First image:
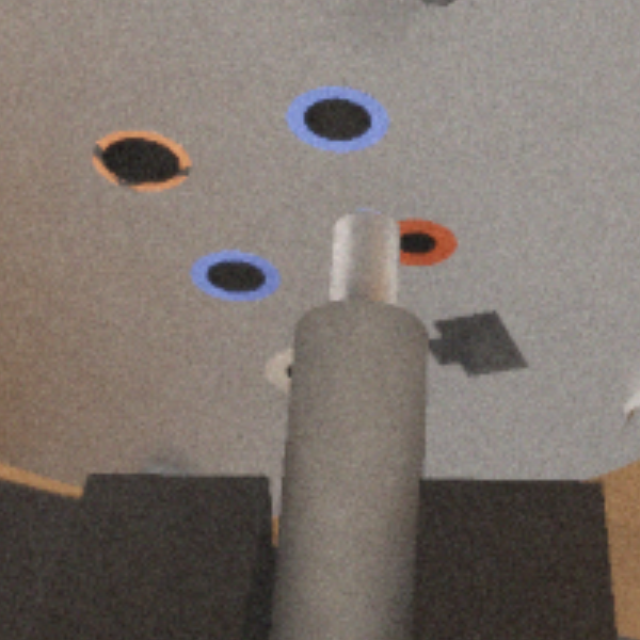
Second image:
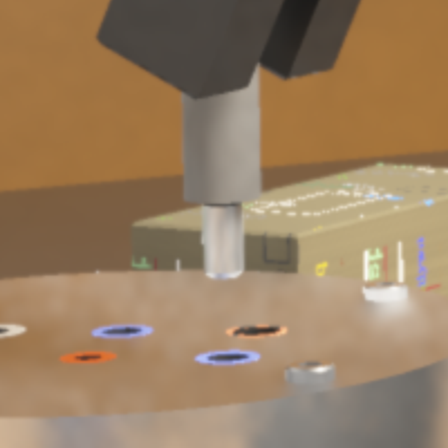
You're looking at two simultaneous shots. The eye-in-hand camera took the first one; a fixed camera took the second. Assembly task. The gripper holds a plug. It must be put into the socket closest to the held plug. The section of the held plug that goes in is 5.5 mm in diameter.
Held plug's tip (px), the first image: (368, 222)
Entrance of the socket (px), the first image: (337, 119)
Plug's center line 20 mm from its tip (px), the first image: (355, 435)
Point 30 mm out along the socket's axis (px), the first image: (315, 419)
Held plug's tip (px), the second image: (223, 276)
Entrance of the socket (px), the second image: (228, 357)
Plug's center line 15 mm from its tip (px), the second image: (221, 169)
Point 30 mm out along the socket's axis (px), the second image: (224, 146)
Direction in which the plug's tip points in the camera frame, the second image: [0.01, 1.00, 0.04]
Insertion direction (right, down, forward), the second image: [0.01, 1.00, 0.04]
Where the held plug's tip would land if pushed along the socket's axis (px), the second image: (225, 362)
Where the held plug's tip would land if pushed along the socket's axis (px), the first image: (374, 108)

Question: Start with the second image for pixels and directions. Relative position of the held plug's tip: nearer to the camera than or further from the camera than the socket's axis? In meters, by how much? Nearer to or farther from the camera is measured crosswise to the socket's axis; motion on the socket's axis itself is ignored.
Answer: 0.004 m nearer

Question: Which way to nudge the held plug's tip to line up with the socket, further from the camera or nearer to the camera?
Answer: Further
